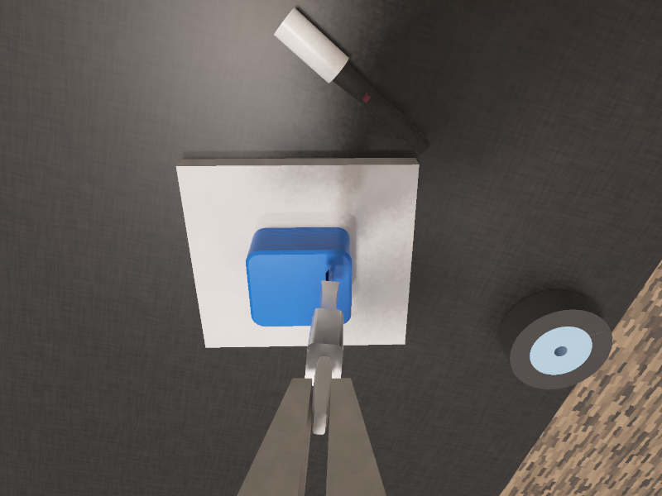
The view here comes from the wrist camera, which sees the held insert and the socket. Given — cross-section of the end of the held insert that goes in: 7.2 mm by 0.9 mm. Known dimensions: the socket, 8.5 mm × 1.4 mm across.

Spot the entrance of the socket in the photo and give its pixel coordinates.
(327, 277)
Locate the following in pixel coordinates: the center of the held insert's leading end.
(330, 278)
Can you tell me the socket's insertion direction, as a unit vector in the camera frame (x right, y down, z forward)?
[-0.03, -0.46, 0.89]
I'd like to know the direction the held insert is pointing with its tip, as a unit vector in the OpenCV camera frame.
[0.00, -0.25, 0.97]
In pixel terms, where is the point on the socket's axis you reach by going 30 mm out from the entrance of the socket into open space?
(327, 321)
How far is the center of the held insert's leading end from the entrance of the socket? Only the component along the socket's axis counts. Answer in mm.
1.8 mm
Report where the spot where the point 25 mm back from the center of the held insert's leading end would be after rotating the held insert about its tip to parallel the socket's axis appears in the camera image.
(330, 314)
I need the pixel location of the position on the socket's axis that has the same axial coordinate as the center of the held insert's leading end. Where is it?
(327, 280)
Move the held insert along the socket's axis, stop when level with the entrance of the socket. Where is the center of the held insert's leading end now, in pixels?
(330, 276)
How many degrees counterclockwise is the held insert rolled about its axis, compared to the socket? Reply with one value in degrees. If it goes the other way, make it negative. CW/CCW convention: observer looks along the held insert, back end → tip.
-5
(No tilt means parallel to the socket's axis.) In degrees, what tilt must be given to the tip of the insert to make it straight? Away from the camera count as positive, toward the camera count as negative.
-13°
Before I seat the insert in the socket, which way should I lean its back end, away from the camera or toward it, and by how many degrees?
Away from the camera, by 13 degrees.
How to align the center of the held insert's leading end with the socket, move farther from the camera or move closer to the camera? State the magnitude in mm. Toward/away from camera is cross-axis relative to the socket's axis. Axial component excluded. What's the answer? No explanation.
0.7 mm farther
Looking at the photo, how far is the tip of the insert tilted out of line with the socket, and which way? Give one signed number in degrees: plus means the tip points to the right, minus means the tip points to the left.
2°
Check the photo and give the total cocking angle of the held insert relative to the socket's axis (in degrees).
13
